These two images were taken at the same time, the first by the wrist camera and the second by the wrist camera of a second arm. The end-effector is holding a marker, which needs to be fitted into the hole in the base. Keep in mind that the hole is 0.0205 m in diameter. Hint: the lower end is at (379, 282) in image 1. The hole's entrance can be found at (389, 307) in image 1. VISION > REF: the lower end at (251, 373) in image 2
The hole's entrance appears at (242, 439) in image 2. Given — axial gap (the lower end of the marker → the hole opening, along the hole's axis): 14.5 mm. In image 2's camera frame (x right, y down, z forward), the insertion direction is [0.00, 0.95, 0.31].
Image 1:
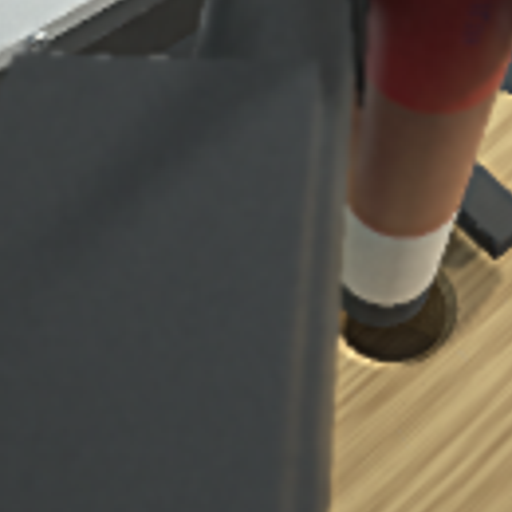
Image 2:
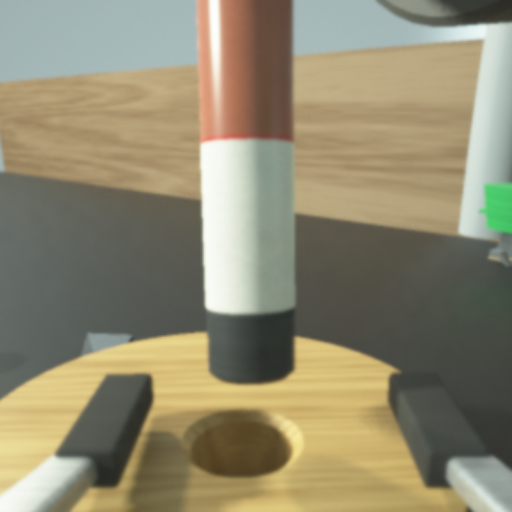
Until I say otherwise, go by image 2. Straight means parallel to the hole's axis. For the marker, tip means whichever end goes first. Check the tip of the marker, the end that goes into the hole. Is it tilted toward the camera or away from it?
Toward the camera
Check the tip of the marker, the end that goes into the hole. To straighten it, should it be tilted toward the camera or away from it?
Away from it
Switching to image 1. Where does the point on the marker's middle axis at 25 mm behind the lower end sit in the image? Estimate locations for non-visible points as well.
(392, 228)
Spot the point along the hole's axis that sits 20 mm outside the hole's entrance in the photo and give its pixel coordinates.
(386, 259)
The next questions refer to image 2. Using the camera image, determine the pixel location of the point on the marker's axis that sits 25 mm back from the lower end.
(249, 242)
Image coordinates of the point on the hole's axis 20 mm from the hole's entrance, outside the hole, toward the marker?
(240, 347)
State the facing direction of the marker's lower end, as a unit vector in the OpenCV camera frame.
[0.02, 0.99, 0.16]
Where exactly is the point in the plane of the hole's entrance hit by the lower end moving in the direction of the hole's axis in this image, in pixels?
(252, 438)
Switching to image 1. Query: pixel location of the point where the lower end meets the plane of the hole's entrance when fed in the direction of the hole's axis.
(382, 315)
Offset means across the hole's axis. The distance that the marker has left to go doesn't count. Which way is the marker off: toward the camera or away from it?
Toward the camera, 1.6 mm.
